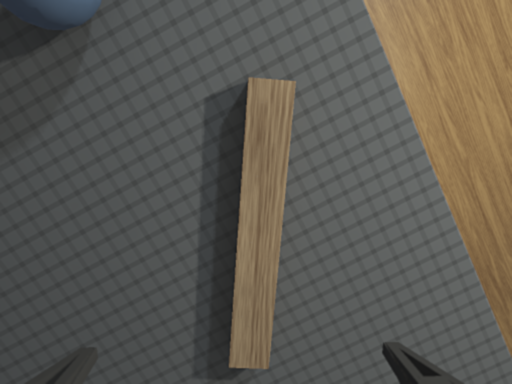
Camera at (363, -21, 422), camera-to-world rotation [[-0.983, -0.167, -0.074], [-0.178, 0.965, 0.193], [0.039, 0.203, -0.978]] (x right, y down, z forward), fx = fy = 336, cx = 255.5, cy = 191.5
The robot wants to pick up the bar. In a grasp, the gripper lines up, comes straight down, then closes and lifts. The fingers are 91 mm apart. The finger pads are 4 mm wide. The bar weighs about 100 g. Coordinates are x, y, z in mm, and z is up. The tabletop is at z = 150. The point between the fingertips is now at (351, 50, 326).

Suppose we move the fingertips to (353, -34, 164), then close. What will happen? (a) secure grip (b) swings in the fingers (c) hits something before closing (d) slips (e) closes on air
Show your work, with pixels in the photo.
Open fingertips: (197, 106) and (319, 107)
Their height above the table: 14 mm
Way in: clear.
The fingers overlap it by 7 mm from their tips.
Width at the pads: 33 mm
Once gripped, the pads press on it head-on.
Weight: about 100 g
Center of mass: (258, 232), 99 mm horizontally from the middle of where it's gripped
The pads can hold that.
Answer: a

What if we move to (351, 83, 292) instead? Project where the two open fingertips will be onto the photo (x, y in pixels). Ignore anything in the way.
(124, 366) and (332, 362)
